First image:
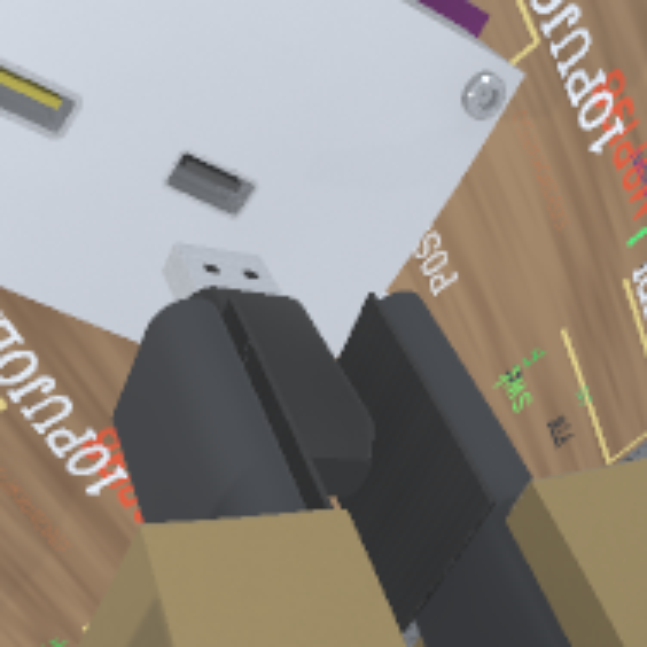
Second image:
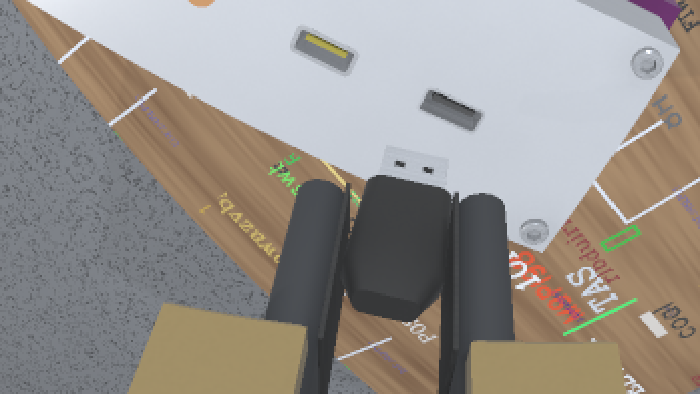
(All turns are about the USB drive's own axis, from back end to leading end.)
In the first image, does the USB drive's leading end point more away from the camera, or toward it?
Away

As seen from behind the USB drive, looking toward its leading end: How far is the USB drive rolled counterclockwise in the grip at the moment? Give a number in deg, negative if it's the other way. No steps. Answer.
-7
